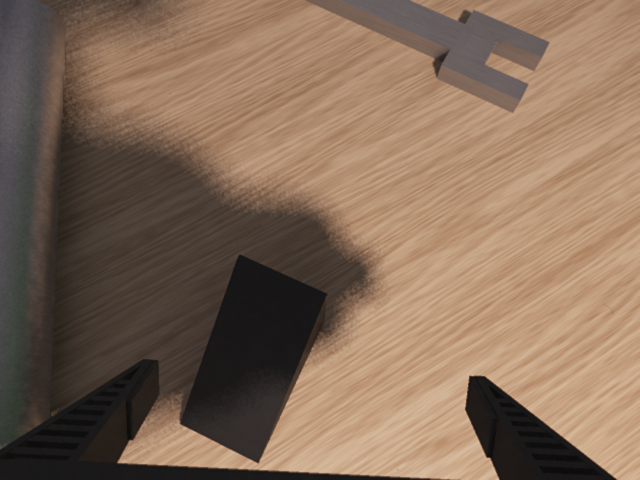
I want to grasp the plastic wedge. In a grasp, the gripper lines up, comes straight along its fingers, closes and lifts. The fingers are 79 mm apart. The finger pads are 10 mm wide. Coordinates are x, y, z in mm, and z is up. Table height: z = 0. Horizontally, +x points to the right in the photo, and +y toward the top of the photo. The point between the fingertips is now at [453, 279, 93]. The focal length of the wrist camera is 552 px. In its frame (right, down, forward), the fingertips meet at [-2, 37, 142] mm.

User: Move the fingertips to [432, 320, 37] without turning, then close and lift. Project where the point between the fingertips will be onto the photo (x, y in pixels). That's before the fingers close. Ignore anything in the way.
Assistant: [257, 288]

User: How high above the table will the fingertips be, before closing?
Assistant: 37 mm

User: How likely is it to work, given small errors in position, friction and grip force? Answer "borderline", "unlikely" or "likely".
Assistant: likely

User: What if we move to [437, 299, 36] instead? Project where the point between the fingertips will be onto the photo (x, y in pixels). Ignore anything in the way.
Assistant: [268, 346]

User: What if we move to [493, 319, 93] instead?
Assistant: [456, 241]

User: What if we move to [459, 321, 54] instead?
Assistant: [331, 274]

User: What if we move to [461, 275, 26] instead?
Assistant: [333, 415]

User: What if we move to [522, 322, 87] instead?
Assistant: [547, 237]

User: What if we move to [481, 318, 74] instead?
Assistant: [405, 263]
